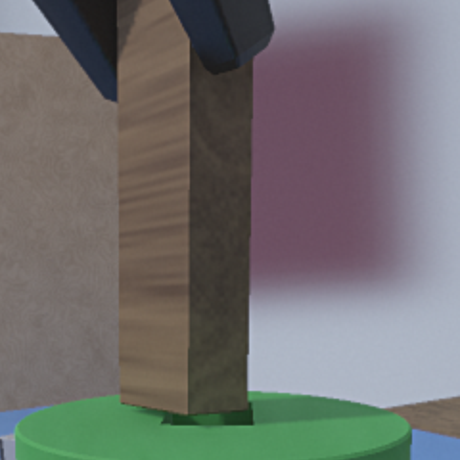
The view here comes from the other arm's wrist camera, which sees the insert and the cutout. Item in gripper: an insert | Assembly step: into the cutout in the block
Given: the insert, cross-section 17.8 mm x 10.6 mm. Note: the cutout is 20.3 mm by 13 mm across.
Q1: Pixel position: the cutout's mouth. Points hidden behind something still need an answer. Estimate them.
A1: (209, 412)

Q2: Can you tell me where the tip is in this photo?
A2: (181, 407)

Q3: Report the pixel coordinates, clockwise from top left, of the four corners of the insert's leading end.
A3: (119, 404), (176, 400), (247, 411), (187, 416)

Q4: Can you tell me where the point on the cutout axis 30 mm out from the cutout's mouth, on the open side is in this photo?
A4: (209, 208)

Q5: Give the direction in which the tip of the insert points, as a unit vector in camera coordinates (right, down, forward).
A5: [-0.01, 0.99, 0.13]

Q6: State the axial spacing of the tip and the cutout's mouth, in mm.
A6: 1

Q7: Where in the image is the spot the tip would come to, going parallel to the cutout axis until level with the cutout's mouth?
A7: (181, 415)

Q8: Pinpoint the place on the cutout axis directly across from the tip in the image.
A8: (209, 404)

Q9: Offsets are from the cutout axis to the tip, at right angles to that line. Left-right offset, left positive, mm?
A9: 4 mm

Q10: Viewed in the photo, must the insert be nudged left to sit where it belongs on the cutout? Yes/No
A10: No

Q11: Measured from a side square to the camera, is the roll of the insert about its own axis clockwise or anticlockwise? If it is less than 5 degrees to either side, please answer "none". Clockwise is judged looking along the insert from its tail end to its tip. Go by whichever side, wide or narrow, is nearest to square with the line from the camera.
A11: Anticlockwise

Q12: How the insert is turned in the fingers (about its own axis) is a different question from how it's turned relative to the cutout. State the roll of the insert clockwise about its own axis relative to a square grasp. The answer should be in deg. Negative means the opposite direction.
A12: 0

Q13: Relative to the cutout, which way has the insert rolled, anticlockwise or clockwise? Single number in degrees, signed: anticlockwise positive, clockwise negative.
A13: 40

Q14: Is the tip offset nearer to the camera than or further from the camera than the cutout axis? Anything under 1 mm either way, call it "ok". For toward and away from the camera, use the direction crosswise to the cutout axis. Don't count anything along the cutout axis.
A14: Nearer

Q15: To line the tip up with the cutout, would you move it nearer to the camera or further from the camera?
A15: Further

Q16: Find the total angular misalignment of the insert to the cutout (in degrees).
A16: 3
